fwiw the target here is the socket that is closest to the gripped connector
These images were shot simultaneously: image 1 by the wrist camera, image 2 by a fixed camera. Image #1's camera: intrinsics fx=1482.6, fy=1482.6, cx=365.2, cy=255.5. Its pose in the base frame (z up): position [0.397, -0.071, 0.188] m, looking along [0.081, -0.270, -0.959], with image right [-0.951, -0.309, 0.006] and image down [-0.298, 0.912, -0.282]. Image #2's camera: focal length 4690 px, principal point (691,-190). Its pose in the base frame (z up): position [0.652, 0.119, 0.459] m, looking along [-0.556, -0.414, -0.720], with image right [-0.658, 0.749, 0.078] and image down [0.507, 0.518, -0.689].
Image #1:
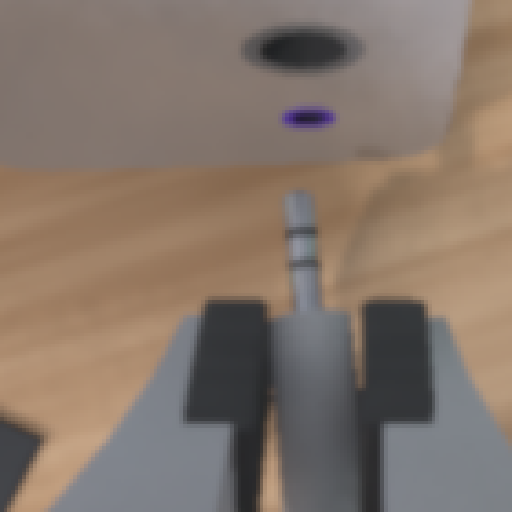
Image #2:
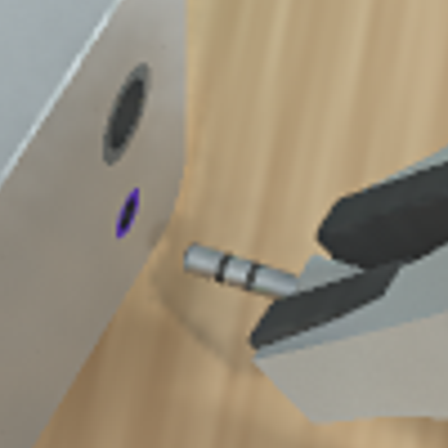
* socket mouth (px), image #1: (308,117)
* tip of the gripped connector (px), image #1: (297,194)
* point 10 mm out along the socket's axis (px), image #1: (311,205)
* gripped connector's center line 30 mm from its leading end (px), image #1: (322,471)
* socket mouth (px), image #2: (127,213)
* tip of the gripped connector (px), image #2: (186,256)
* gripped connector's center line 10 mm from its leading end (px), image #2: (269,282)
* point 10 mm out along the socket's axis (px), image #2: (207,243)
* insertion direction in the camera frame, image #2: [-0.93, -0.31, 0.20]
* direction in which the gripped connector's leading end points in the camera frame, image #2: [-0.95, -0.28, 0.15]
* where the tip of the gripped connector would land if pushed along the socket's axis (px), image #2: (122,232)
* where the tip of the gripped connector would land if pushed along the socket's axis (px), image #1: (296,124)
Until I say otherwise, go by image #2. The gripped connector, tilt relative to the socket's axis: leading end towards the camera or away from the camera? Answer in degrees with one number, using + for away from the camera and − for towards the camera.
-3
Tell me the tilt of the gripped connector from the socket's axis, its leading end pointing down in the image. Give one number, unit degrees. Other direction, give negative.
3
